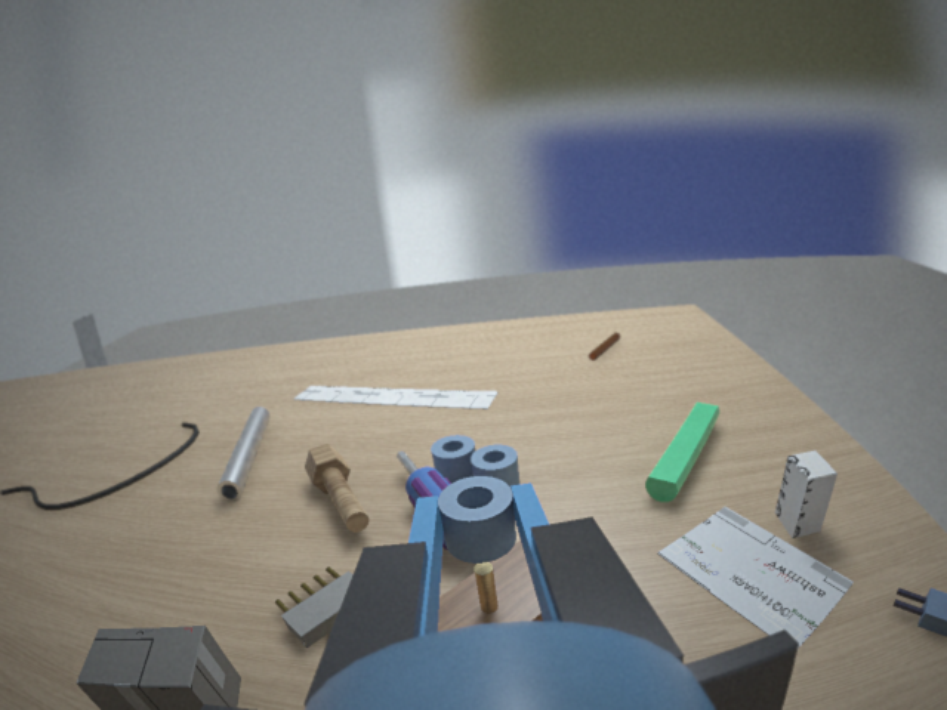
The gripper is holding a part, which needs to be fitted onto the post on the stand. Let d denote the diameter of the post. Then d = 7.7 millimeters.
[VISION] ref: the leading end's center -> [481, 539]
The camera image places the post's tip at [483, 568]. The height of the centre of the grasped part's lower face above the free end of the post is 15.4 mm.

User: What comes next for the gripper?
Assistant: It's lined up and straight, so guide it straight on.
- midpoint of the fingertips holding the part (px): [476, 507]
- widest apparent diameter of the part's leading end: 70 px
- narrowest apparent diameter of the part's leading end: 45 px
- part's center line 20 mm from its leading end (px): [475, 499]
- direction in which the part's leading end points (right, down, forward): [0.12, 0.93, 0.35]
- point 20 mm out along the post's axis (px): [477, 532]
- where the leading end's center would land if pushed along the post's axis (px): [485, 567]
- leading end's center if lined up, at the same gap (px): [479, 540]
